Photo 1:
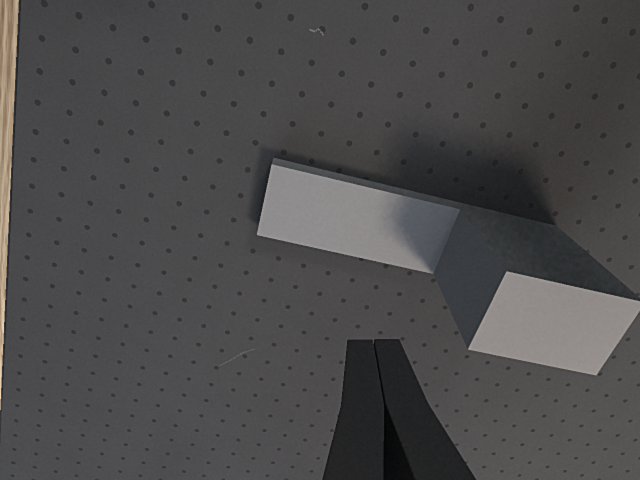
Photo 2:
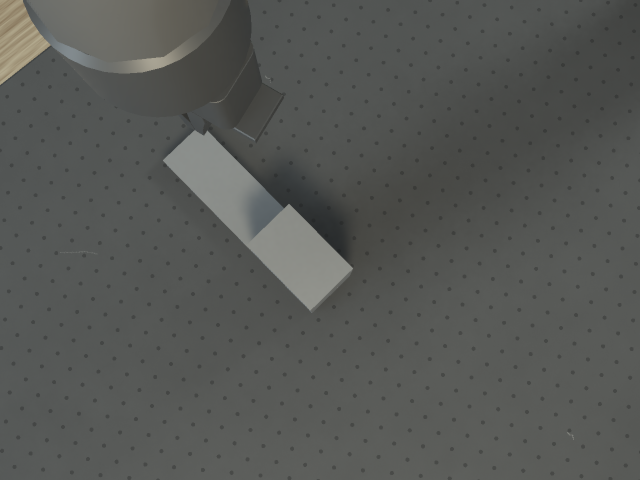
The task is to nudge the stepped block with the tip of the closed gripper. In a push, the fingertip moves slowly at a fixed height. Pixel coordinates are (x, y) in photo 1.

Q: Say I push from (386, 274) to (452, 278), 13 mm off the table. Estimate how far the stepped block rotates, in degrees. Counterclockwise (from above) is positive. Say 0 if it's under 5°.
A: 15

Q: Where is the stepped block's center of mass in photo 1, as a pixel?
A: (483, 266)
